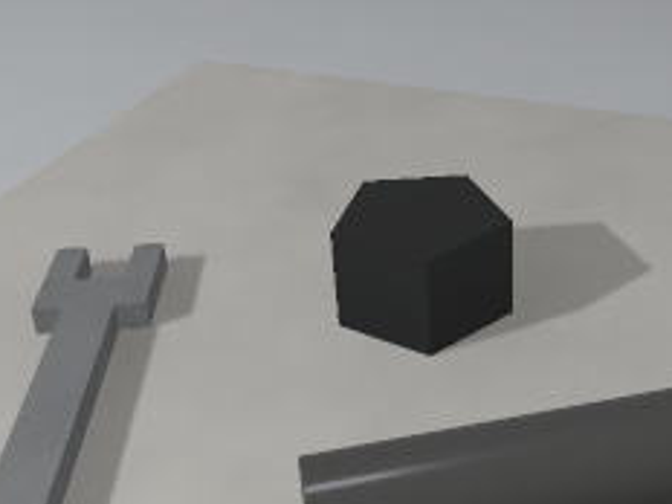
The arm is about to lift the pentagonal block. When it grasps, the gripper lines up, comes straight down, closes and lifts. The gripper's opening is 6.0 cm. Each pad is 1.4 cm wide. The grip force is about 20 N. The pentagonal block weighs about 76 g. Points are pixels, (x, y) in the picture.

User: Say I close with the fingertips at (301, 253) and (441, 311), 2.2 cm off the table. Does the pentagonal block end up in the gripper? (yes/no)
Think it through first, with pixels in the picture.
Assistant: Way in: clear.
The fingers overlap it by 1.4 cm from their tips.
Width at the pads: 4.0 cm
Once gripped, the pads press on it about 20° from head-on.
Weight: about 76 g
Center of mass: (422, 259), 2.4 cm horizontally from the middle of where it's gripped
The pads can hold that.
Answer: yes
